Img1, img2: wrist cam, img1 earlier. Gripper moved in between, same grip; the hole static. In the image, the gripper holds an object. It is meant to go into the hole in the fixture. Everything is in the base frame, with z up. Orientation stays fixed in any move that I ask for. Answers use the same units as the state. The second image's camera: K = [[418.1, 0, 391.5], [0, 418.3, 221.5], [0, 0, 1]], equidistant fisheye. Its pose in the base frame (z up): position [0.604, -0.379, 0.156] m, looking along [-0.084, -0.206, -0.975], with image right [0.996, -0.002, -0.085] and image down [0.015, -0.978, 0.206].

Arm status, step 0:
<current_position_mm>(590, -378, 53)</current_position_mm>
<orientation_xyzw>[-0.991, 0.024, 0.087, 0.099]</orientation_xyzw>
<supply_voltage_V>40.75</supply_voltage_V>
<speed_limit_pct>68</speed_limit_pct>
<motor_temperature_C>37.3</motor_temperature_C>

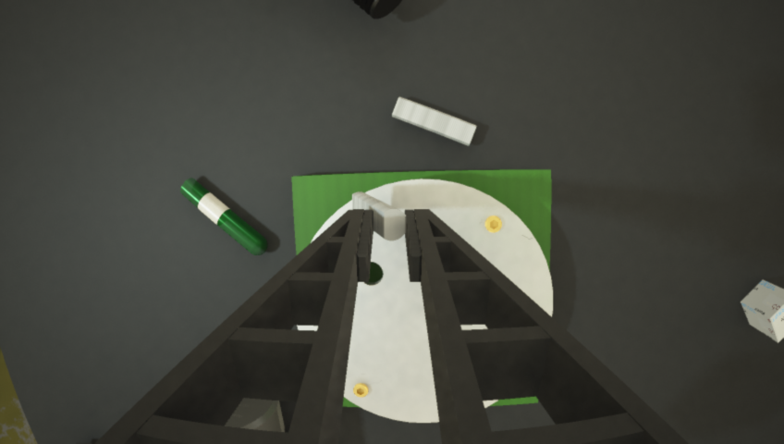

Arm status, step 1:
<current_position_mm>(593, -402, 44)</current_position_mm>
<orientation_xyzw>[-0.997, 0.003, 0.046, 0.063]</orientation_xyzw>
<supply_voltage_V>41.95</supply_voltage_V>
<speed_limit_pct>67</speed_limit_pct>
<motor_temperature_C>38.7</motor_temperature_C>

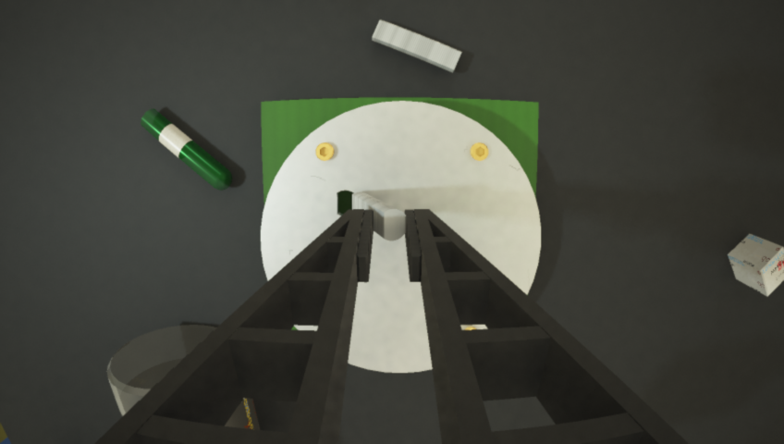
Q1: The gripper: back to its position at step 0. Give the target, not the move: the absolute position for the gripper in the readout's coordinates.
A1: (590, -378, 53)
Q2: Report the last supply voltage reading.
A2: 41.95 V
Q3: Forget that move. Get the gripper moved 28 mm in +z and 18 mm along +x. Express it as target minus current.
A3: (18, 0, 28)
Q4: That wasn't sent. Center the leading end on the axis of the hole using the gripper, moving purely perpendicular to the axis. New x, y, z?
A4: (588, -402, 44)
